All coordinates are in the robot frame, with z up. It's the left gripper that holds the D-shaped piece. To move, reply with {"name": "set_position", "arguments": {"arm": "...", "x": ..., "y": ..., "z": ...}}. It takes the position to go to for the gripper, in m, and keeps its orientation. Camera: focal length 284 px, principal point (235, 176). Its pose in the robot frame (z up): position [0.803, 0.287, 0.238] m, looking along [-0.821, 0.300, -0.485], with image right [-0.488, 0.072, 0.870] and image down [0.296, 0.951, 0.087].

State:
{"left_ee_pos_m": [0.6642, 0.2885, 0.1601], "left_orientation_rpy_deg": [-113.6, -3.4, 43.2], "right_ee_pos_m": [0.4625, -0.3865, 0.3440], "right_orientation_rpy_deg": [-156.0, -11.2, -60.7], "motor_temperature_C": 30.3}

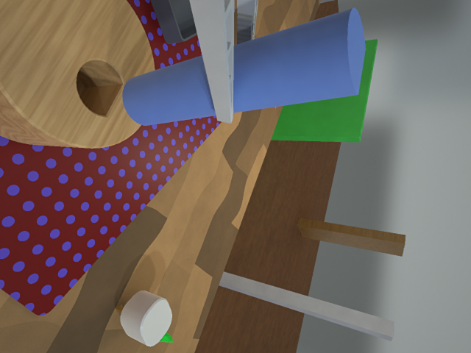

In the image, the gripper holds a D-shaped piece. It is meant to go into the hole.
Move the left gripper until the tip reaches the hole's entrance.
{"name": "set_position", "arguments": {"arm": "left", "x": 0.6720, "y": 0.2782, "z": 0.1316}}
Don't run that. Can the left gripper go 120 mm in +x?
{"name": "set_position", "arguments": {"arm": "left", "x": 0.7842, "y": 0.2885, "z": 0.1601}}
